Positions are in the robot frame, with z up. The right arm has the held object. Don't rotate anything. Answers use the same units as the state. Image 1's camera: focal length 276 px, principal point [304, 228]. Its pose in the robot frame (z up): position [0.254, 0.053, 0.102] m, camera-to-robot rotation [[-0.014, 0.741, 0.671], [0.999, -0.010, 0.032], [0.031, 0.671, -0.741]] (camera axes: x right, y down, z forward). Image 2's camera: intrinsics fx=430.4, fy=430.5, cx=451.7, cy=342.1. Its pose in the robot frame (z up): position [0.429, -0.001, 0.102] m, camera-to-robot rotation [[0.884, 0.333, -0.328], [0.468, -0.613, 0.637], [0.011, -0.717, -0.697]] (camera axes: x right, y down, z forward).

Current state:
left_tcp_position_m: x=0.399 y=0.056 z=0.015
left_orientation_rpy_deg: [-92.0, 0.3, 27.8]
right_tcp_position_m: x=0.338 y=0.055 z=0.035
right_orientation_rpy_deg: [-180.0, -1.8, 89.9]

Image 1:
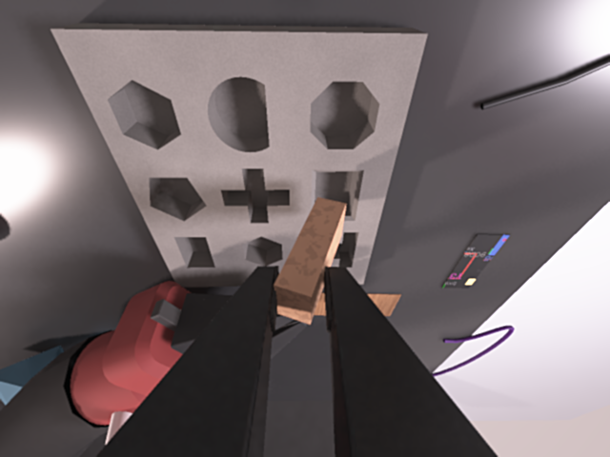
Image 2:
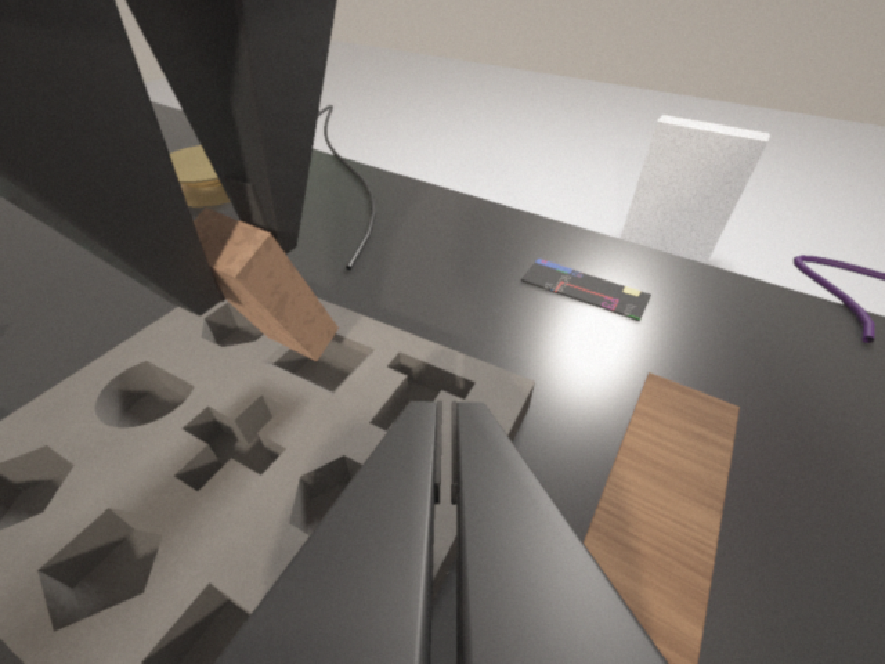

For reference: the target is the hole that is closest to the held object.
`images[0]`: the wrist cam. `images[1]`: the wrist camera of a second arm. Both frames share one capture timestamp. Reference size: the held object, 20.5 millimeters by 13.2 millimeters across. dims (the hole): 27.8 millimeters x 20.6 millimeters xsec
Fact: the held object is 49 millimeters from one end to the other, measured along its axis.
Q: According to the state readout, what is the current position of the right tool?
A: x=0.338 y=0.055 z=0.035
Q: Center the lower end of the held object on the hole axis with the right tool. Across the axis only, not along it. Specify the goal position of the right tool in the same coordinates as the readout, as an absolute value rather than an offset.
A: x=0.338 y=0.059 z=0.035
